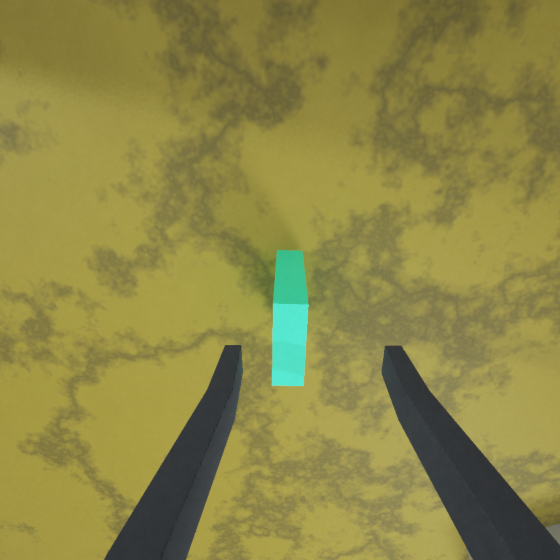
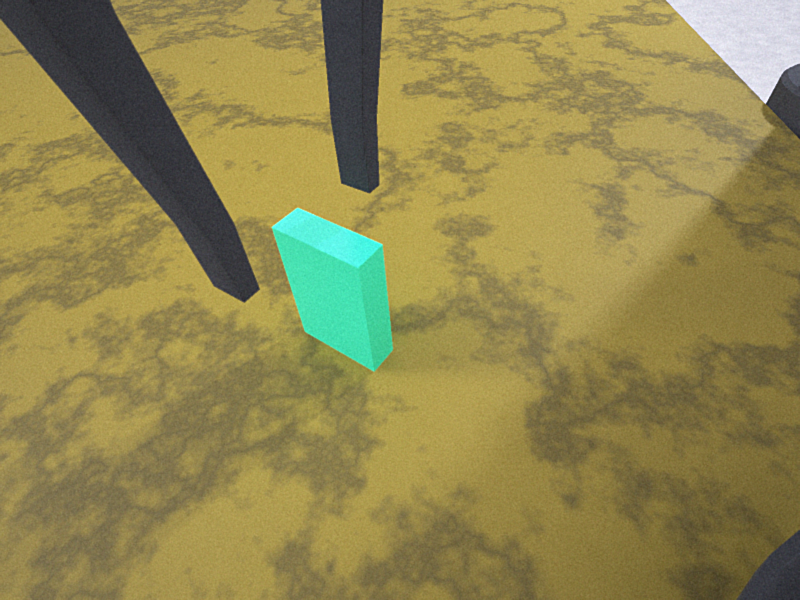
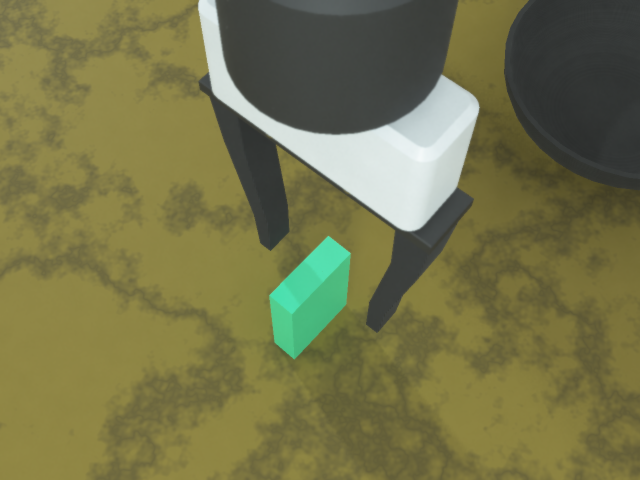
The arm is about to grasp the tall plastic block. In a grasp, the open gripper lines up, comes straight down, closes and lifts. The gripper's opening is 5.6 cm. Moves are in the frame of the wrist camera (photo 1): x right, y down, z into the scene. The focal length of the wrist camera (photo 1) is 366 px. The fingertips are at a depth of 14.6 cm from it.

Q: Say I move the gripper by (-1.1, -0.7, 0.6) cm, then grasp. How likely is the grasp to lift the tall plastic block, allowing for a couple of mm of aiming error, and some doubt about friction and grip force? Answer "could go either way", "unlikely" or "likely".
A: could go either way
